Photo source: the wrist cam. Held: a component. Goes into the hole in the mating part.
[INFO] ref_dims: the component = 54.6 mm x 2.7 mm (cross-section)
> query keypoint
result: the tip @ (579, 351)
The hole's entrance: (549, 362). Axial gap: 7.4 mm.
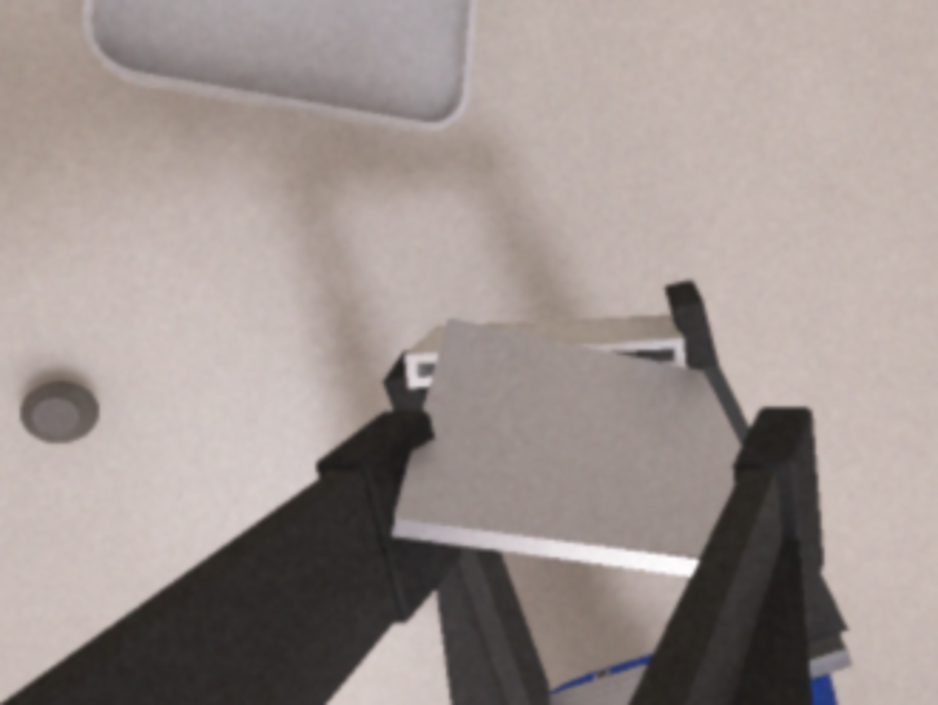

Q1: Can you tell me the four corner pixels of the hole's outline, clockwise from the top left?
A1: (415, 362), (674, 348), (675, 362), (417, 377)

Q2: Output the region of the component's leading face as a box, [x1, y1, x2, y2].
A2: [445, 317, 703, 382]

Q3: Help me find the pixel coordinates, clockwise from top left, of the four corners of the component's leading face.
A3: (447, 317), (703, 371), (699, 382), (445, 329)

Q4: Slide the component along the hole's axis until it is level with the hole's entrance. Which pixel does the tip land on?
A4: (580, 346)

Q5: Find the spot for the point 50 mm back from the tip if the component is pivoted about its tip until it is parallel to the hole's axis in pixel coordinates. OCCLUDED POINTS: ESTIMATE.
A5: (575, 399)

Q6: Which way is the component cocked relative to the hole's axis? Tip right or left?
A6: Left

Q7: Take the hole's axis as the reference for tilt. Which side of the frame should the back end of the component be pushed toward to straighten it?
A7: Left

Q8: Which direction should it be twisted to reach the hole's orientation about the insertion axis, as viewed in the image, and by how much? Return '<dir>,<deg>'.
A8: counterclockwise,17

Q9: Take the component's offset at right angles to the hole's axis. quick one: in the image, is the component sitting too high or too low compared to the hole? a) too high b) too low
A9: a

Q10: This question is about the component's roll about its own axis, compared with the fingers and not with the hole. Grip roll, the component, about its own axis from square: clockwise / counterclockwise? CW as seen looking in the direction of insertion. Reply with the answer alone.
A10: Clockwise

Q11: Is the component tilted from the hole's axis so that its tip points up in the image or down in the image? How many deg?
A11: Up, 9°

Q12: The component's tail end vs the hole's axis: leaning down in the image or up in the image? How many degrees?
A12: Down, 9°
